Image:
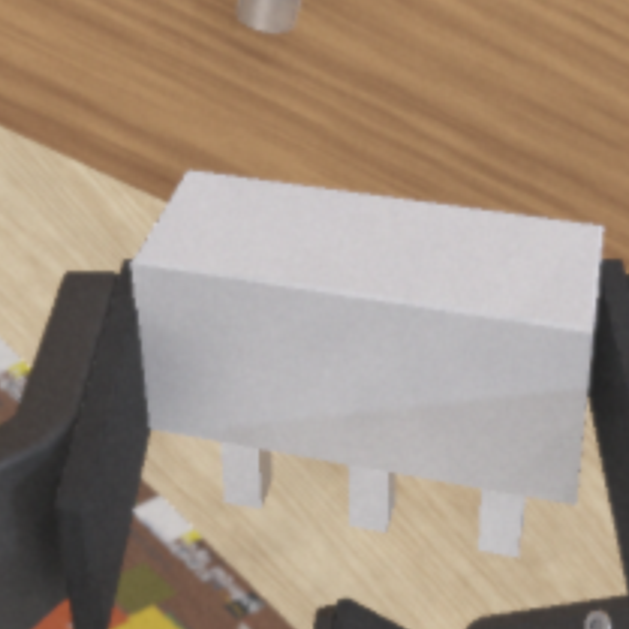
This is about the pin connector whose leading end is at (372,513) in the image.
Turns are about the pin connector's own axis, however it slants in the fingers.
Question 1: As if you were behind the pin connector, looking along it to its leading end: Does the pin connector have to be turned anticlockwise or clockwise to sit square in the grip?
Anticlockwise
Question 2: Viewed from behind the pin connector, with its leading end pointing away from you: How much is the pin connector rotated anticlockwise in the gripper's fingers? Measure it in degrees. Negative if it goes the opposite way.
-13
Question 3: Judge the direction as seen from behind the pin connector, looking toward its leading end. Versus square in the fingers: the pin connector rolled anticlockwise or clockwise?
Clockwise
